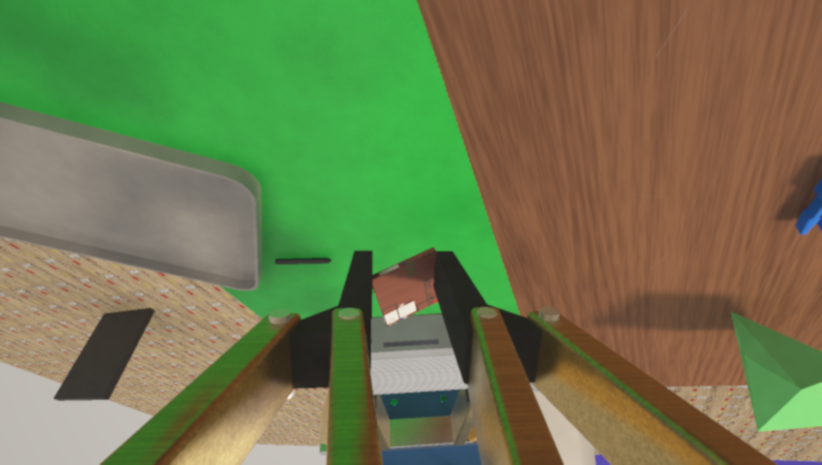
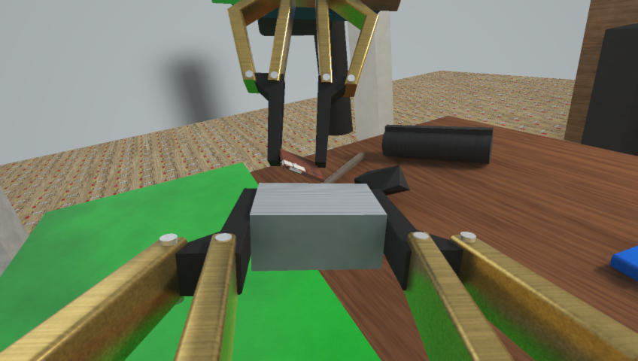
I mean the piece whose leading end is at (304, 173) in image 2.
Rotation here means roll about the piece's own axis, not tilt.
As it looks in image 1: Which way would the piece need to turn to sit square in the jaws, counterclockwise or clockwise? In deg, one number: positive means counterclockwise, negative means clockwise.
-23

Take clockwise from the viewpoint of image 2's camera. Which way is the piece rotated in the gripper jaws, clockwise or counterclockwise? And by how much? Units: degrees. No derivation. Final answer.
Clockwise, 23°

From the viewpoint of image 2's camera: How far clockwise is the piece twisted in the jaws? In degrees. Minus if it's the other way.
23
